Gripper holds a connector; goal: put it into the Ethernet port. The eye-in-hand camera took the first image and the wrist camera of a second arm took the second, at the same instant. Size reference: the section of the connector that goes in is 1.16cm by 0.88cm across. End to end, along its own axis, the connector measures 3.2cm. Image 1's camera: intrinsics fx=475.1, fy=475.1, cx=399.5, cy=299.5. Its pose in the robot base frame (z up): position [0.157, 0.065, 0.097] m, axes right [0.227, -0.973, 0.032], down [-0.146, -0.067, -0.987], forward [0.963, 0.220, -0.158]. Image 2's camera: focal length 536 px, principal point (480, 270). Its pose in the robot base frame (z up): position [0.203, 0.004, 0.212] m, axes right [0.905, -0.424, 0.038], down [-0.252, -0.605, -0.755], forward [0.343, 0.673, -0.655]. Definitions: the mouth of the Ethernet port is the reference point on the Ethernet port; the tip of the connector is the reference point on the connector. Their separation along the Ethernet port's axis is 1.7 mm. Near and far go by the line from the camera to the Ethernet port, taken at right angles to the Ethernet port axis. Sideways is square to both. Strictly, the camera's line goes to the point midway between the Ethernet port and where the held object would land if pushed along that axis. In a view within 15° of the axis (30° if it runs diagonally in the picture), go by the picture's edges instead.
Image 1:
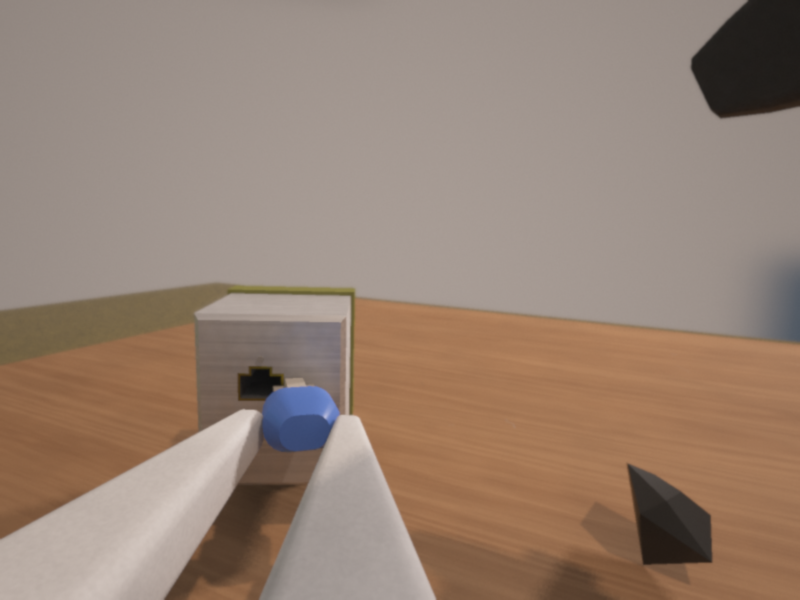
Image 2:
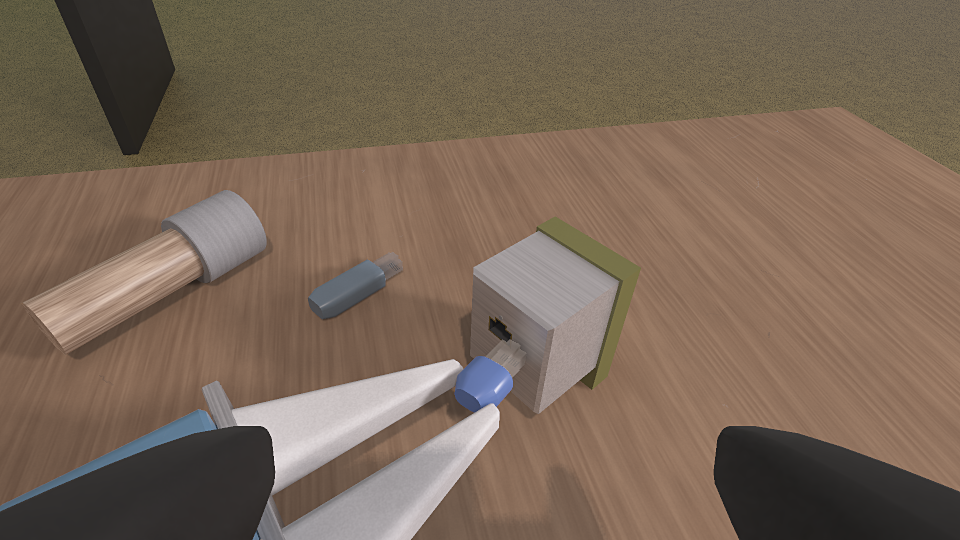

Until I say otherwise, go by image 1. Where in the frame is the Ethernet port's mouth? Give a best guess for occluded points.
(260, 387)
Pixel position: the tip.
(293, 396)
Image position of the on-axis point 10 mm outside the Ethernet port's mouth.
(253, 399)
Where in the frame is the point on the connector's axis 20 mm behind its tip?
(300, 416)
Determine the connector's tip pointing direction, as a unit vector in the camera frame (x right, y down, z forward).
[-0.29, -0.07, 0.95]
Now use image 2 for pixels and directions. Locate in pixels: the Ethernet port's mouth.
(499, 332)
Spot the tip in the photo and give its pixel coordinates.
(513, 351)
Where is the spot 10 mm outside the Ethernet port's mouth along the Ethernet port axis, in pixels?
(482, 344)
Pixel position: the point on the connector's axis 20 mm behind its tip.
(486, 380)
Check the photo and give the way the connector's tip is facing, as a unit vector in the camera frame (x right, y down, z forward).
[0.56, -0.45, 0.69]
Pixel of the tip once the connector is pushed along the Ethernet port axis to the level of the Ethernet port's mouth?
(516, 349)
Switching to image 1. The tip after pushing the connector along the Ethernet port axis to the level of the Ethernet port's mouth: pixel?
(294, 394)
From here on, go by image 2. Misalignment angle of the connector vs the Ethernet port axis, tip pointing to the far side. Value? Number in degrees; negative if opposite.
11
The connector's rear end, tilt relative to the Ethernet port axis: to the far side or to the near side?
Near side
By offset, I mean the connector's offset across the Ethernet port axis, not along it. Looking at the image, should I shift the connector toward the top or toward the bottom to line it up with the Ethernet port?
Shift it toward the top of the image.
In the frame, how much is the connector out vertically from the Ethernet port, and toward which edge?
9.6 mm, toward the bottom edge
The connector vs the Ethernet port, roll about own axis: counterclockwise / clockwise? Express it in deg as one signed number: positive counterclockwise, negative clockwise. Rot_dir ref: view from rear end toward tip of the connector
0
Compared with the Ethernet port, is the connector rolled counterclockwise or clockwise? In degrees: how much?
0 degrees
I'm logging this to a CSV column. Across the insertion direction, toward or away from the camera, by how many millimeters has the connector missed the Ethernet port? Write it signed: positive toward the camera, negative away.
3.1
